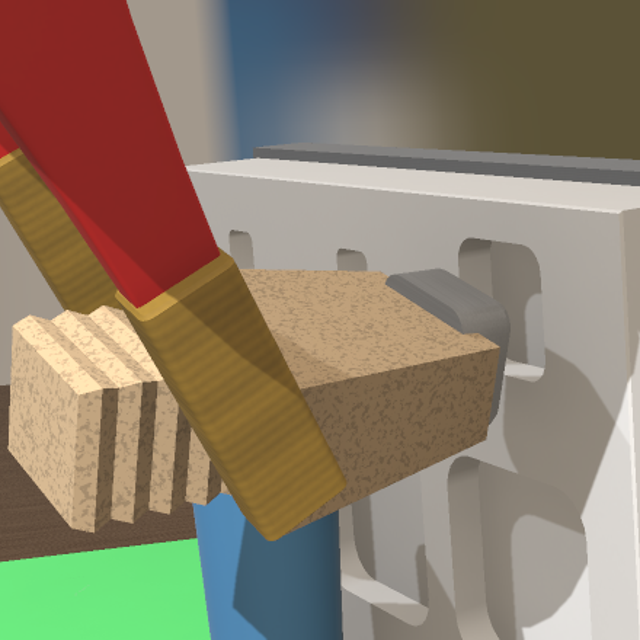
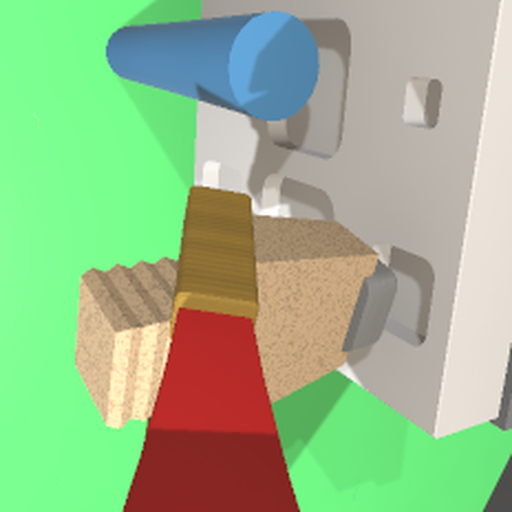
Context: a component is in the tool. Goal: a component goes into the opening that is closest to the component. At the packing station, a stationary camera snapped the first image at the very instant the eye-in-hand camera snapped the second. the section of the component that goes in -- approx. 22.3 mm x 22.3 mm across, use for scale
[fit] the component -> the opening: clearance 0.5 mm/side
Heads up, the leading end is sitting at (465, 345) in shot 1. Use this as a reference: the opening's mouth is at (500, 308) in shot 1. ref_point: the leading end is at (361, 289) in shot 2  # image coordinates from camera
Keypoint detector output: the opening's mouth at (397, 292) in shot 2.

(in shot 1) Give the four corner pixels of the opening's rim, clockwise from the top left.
(456, 235), (539, 246), (546, 385), (464, 364)

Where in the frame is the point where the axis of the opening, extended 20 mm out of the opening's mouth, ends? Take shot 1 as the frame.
(401, 328)

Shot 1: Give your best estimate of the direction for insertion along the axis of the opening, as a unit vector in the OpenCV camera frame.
[0.78, -0.12, 0.62]

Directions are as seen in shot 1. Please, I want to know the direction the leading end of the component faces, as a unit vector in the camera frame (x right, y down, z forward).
[0.76, -0.08, 0.64]

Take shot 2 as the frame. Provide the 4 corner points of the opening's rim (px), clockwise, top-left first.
(372, 237), (436, 263), (424, 352), (363, 317)

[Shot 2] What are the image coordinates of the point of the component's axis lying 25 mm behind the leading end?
(283, 307)

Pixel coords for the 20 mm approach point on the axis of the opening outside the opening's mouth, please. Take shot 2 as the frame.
(335, 303)

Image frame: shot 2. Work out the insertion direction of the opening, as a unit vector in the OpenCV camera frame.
[0.85, -0.08, 0.52]

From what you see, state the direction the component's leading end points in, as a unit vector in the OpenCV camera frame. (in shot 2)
[0.83, -0.11, 0.54]

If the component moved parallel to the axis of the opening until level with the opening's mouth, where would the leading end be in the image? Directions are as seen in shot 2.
(384, 285)

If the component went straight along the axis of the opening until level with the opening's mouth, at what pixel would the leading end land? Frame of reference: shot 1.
(501, 337)

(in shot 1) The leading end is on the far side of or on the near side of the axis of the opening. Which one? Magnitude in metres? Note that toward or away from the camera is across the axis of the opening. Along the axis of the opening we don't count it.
0.0014 m to the far side

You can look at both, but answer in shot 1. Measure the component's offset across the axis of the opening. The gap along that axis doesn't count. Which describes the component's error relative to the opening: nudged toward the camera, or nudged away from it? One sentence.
It's nudged away from the camera.

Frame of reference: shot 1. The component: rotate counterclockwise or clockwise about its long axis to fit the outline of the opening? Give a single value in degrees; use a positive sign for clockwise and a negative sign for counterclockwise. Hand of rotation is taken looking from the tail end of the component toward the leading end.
-15

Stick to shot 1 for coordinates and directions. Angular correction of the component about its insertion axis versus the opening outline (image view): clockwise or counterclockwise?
counterclockwise

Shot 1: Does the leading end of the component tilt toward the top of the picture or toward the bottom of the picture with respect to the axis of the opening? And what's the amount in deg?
2 degrees down

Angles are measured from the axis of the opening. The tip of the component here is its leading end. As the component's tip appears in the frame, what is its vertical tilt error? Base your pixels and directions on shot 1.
Tip tilted down

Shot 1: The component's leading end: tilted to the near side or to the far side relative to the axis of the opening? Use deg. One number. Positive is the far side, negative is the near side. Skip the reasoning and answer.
2

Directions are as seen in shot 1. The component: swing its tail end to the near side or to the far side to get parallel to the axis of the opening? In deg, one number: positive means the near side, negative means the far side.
-2

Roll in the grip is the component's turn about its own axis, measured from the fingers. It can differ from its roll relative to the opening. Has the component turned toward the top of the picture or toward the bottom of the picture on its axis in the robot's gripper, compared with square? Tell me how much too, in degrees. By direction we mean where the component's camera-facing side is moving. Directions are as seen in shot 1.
0 degrees

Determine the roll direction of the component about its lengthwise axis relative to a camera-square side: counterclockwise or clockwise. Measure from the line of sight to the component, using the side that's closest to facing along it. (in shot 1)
Clockwise

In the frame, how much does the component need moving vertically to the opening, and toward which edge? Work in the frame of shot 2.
2.3 mm, toward the bottom edge

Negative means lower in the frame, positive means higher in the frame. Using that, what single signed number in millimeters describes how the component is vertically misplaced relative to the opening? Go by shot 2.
+2.3 mm
